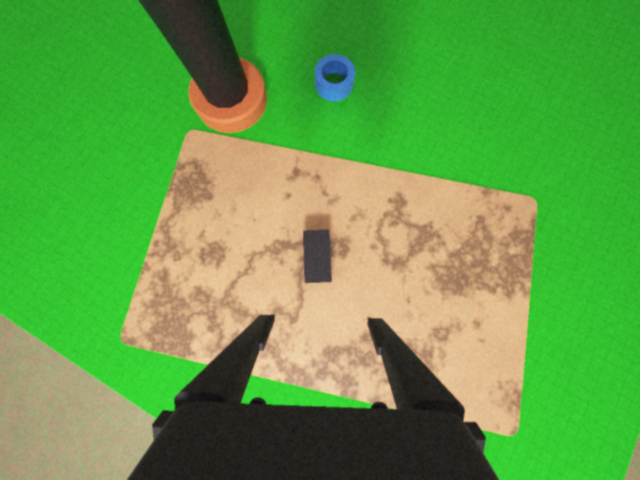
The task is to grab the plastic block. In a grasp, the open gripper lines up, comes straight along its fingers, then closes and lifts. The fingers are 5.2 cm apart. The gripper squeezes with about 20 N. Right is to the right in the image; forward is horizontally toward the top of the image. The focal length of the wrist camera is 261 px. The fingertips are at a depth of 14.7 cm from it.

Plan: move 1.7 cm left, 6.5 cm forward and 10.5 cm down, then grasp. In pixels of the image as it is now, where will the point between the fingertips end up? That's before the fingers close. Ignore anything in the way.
(304, 237)

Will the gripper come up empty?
Yes.

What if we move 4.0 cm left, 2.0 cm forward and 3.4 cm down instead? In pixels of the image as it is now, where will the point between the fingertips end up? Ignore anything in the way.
(263, 282)

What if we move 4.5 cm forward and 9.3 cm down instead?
(321, 256)

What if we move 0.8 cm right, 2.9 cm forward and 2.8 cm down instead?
(332, 269)

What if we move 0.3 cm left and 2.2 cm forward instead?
(315, 279)
